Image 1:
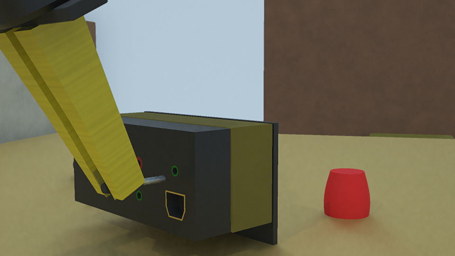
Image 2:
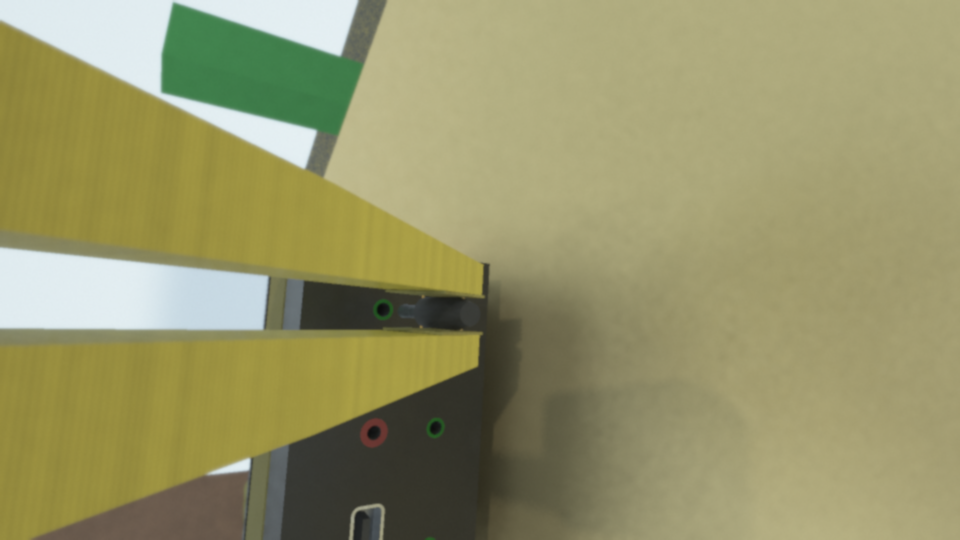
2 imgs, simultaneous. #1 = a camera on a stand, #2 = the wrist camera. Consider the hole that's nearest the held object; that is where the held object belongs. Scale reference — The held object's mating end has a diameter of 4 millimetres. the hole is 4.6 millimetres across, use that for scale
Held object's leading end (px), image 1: [164, 178]
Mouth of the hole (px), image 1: [174, 171]
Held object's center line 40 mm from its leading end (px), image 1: [105, 188]
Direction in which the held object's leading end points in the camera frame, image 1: [0.73, -0.07, 0.68]
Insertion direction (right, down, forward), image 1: [0.73, -0.07, 0.68]
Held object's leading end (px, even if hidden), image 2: [402, 311]
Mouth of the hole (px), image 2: [383, 309]
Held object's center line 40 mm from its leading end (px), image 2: [467, 313]
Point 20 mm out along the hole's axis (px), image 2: [407, 310]
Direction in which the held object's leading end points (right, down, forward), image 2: [-0.52, 0.06, 0.85]
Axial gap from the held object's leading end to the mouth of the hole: 8.0 mm
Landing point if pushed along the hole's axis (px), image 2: [393, 310]
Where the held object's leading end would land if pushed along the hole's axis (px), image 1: [174, 176]
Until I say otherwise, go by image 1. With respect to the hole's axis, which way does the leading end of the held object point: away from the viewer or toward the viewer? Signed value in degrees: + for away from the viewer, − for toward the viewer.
0
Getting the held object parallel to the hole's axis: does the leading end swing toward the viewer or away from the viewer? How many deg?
0°
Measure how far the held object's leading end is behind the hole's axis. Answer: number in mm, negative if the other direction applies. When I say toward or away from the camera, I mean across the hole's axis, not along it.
+0.9
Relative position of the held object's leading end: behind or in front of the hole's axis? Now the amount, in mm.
Behind, 0.9 mm
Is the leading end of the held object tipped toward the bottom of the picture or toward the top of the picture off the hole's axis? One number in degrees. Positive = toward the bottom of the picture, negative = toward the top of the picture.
0
